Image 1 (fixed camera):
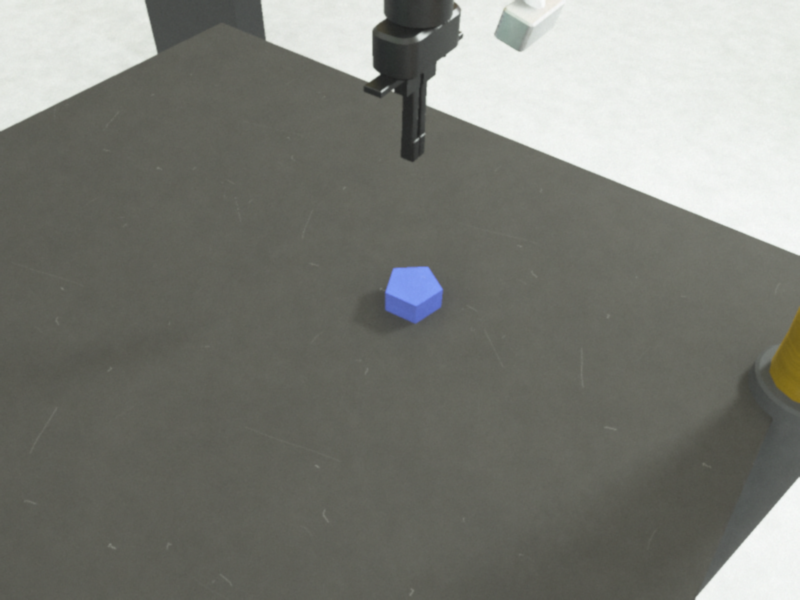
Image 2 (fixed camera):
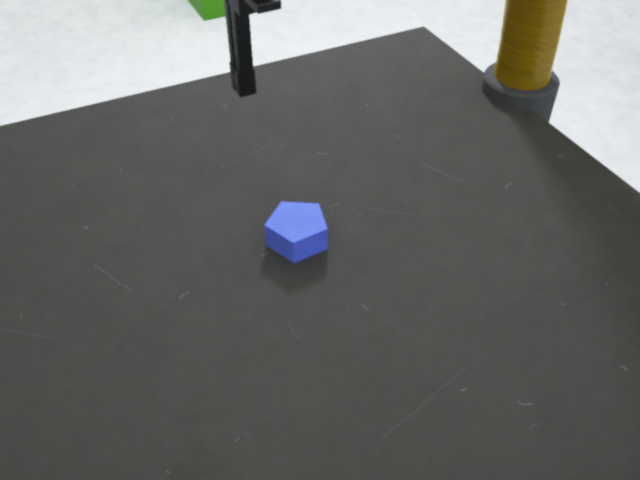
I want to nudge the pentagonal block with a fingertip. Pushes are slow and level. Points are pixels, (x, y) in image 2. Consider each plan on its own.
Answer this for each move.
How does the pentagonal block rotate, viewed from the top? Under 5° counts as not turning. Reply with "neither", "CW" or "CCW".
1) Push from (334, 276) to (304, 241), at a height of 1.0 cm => neither
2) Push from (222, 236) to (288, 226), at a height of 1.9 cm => neither
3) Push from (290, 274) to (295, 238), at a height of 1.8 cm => neither
